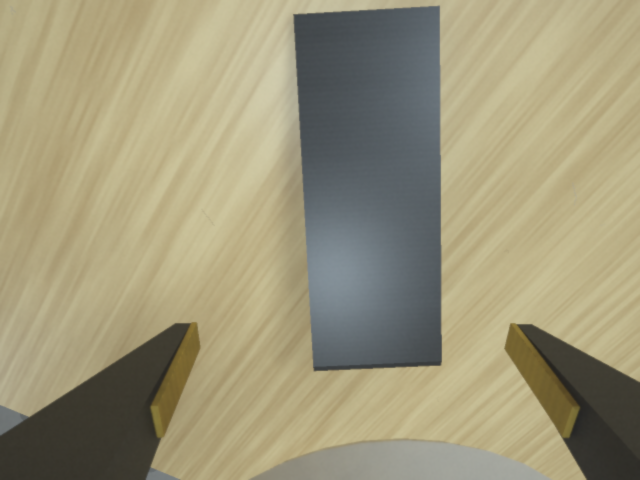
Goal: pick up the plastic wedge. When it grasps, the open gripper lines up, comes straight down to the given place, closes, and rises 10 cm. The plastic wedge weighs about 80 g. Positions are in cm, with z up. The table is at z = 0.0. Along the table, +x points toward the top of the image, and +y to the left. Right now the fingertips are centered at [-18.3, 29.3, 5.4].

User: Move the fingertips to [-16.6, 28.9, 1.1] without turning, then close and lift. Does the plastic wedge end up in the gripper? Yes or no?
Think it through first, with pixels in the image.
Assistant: Open fingertips: [236, 219] and [472, 220]
Their height above the table: 1.1 cm
Way in: clear.
The fingers overlap it by 1.0 cm from their tips.
Width at the pads: 4.4 cm
Once gripped, the pads press on it head-on.
Weight: about 80 g
Center of mass: [369, 237], 0.7 cm horizontally from the middle of where it's gripped
The pads can hold that.
Answer: Yes

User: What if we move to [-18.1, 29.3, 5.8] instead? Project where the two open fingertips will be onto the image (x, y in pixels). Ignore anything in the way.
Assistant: [193, 340] and [515, 341]

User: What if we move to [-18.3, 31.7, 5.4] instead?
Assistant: [107, 335] and [416, 335]

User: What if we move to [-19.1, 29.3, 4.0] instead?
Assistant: [214, 331] and [482, 331]

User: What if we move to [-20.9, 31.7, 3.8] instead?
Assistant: [146, 371] and [396, 371]

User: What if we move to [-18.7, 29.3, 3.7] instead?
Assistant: [215, 314] and [481, 314]
